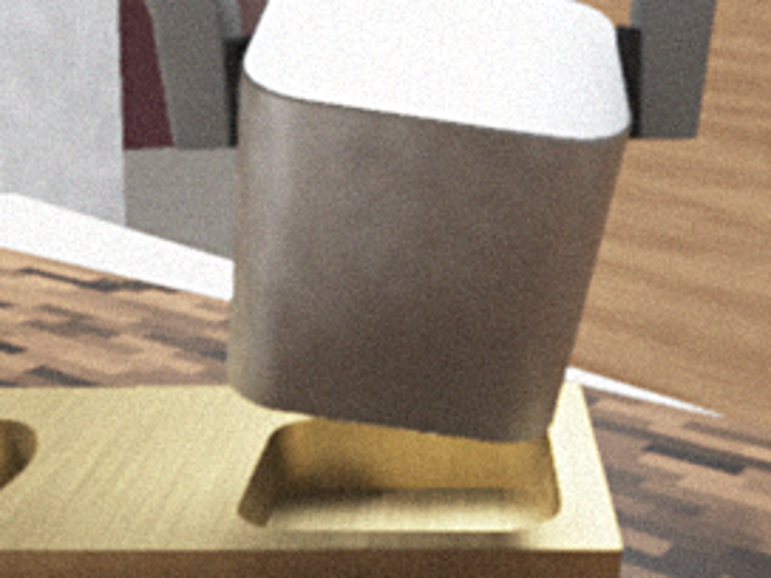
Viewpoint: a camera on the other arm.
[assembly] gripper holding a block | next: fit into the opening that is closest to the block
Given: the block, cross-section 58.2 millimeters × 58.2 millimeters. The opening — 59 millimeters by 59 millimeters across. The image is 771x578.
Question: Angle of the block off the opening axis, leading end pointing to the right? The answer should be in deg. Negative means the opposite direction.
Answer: -9

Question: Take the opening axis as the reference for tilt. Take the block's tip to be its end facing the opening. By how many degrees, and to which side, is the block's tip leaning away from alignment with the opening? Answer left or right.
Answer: 9 degrees, left

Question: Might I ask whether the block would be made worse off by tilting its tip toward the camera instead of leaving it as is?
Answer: No

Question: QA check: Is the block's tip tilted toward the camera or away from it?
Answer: The tip is tilted 19° away from the camera.

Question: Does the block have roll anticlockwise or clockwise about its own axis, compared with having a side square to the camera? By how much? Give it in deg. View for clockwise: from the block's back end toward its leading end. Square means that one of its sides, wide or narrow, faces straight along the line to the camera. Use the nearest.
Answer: anticlockwise, 1°

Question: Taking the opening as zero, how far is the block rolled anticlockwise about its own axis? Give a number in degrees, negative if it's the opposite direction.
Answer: 0

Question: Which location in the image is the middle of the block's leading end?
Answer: (399, 335)

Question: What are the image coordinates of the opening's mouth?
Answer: (404, 466)

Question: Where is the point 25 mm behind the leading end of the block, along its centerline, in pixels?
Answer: (416, 217)

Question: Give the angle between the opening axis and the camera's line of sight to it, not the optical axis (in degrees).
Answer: 68°

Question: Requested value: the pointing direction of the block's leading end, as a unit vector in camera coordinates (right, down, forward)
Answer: [-0.13, 0.77, 0.62]

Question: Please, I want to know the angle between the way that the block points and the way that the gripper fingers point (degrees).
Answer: 20°

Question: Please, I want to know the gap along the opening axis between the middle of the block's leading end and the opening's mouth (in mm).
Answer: 26.5 mm

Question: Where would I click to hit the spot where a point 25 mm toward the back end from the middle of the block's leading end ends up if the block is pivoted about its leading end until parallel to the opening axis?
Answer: (395, 200)

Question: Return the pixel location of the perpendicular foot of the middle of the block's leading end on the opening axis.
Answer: (400, 335)

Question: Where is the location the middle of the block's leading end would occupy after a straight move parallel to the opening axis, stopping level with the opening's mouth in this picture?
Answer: (403, 466)

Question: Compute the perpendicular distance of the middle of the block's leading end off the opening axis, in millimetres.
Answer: 0.3 mm
